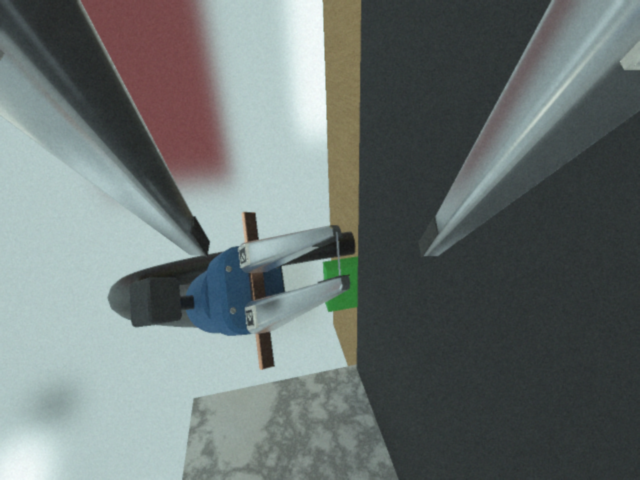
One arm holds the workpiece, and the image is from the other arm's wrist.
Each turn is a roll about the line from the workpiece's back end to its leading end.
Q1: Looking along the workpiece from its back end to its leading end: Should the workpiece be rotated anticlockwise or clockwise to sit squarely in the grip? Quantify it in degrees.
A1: clockwise, 6°
